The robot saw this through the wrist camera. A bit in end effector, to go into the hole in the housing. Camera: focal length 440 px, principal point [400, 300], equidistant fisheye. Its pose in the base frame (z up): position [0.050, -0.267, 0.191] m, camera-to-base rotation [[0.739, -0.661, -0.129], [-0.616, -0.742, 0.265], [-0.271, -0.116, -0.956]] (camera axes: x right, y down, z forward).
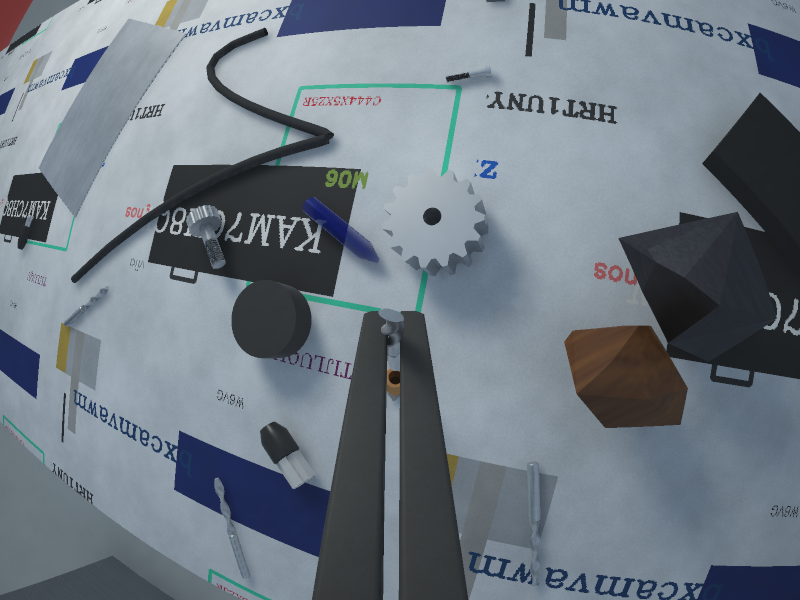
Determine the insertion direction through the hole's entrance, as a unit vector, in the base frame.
[-0.36, 0.00, -0.93]

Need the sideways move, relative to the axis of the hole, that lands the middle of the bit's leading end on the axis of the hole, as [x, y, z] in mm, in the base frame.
[0.9, 1.2, -0.4]

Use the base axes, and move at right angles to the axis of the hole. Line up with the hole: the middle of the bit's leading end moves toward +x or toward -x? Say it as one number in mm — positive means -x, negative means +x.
-0.9

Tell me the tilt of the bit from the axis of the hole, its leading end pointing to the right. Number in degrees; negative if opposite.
1.5

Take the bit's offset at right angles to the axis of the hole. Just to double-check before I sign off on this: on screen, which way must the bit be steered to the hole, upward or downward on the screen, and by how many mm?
Upward, 1.6 mm

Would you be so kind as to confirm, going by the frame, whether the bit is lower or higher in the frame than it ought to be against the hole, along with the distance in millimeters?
Lower, 1.6 mm

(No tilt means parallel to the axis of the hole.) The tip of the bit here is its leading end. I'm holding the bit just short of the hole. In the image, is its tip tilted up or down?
Up

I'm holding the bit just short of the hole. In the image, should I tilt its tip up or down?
Down

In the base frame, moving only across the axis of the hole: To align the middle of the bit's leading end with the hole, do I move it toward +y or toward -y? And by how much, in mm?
1.2 mm +y
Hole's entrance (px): [395, 377]
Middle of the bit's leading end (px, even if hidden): [396, 363]
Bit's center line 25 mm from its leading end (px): [394, 349]
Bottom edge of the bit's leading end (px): [396, 369]
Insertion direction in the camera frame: [-0.02, 0.35, 0.94]
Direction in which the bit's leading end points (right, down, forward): [0.01, 0.30, 0.96]

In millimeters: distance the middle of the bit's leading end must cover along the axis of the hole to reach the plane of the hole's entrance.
Can't tell exactly when looking along the axis: about 21 to 40 mm. A side view would help.
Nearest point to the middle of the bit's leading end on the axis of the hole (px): [396, 359]
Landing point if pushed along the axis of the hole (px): [395, 381]
